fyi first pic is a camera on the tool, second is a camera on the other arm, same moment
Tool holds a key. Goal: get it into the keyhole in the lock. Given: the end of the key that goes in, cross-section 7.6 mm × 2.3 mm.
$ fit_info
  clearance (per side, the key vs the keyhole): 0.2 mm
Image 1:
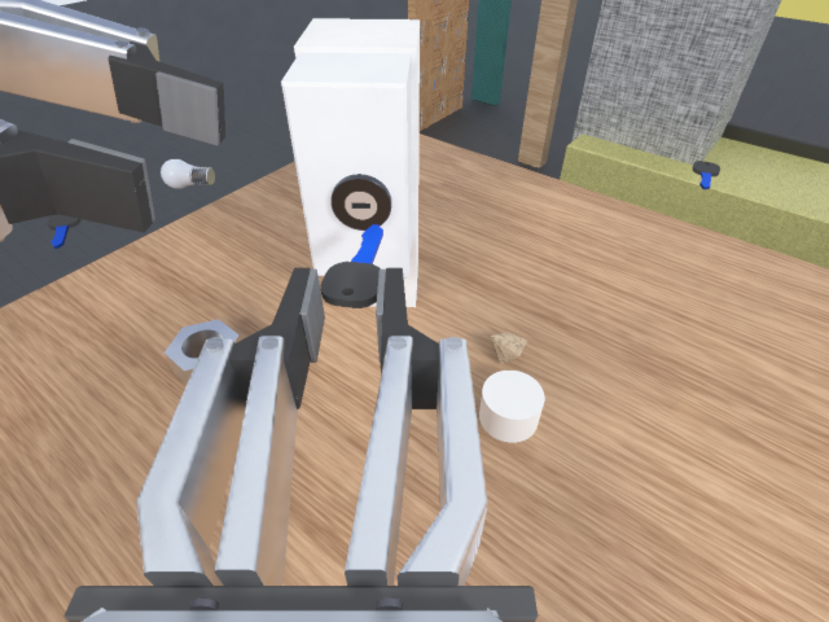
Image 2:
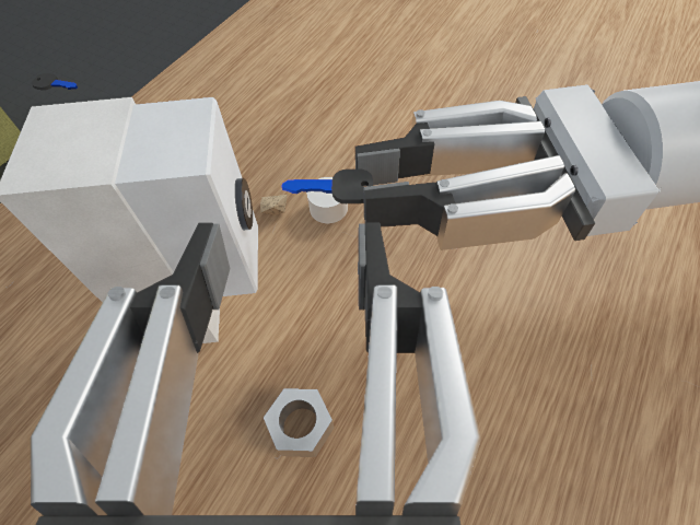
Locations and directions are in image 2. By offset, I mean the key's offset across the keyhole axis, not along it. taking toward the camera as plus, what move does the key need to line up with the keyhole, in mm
+5 mm
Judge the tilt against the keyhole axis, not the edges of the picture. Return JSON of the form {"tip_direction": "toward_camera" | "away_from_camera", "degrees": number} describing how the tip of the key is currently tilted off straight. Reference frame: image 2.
{"tip_direction": "away_from_camera", "degrees": 5}
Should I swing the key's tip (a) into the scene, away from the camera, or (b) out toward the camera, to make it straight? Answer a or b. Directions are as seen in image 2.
b
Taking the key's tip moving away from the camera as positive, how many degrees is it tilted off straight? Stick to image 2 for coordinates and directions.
5°
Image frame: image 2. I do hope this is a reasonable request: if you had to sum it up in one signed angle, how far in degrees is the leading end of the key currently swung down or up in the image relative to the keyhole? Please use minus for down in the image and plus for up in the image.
+5°
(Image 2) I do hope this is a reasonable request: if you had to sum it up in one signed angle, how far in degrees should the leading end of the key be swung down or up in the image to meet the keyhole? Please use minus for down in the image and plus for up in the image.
-5°
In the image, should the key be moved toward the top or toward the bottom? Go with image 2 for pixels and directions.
Bottom
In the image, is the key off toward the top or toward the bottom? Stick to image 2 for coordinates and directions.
Top
